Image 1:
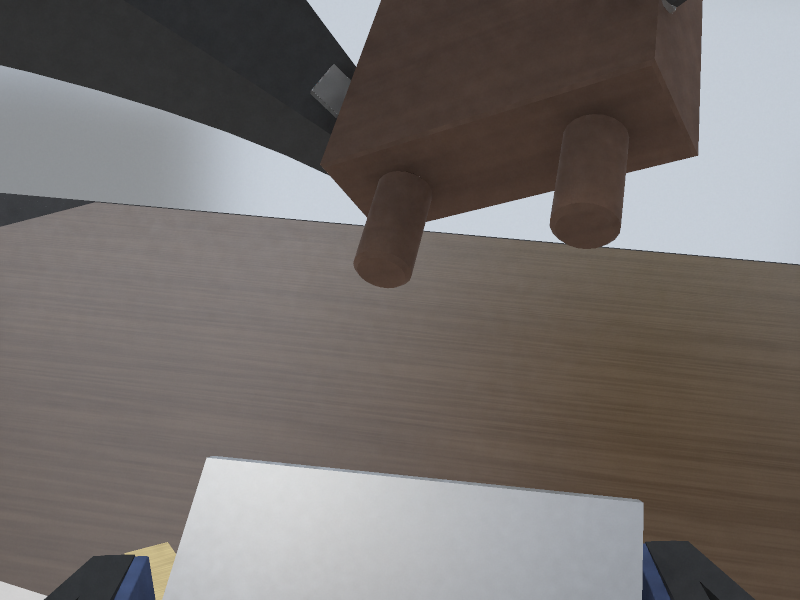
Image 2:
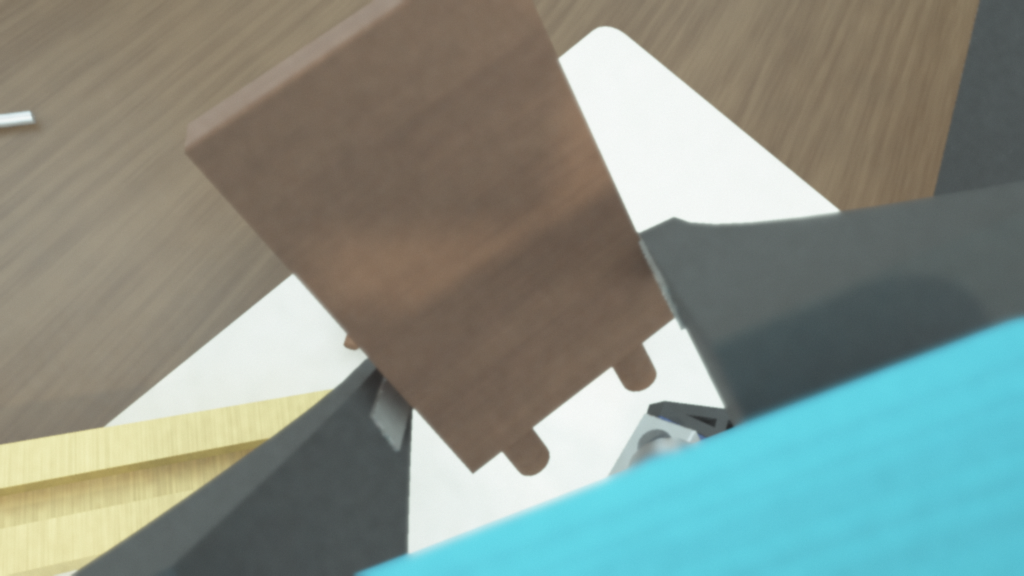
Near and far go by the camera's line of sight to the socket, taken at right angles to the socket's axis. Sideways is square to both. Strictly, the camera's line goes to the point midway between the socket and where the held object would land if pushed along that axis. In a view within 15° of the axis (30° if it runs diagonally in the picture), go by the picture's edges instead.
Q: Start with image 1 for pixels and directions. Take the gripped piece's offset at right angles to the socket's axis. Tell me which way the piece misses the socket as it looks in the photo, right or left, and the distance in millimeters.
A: Right, 1.2 millimeters

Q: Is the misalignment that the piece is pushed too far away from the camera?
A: No

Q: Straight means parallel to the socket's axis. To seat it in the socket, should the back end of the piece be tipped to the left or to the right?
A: left

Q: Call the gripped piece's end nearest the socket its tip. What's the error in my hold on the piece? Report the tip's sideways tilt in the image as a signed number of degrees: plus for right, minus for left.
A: -2.7°

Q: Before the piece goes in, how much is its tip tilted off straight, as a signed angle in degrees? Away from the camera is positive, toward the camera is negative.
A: -1.6°

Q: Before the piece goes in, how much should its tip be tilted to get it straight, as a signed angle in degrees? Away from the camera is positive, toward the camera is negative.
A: +1.6°

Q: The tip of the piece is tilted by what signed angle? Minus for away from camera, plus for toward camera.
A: +1.6°
